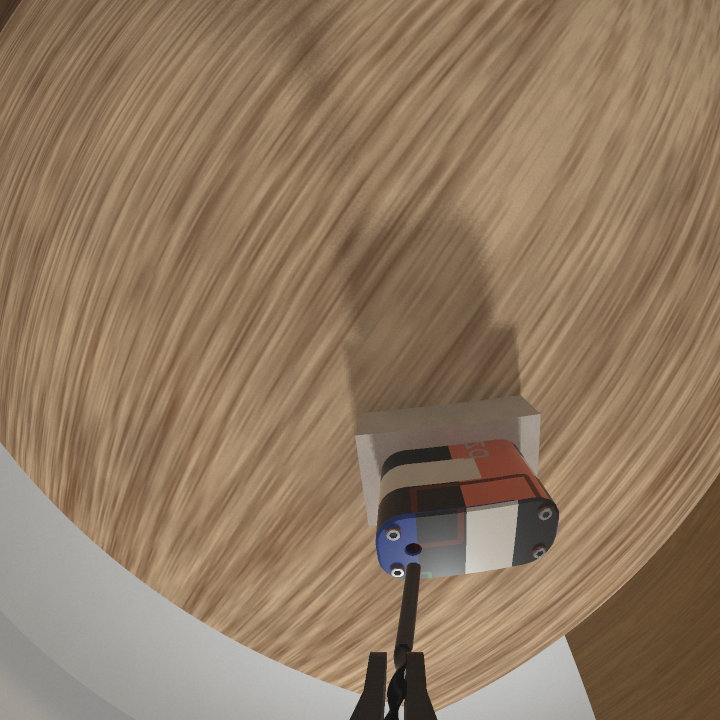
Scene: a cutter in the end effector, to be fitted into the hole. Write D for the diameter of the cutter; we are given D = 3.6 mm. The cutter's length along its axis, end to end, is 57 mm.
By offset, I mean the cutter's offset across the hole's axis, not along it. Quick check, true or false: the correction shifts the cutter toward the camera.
False

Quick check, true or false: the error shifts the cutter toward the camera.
True

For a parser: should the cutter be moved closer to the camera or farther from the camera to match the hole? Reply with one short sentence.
It should be moved farther from the camera.

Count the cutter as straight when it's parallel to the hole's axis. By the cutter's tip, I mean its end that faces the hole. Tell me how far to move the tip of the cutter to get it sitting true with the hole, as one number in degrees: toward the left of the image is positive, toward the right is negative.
6°
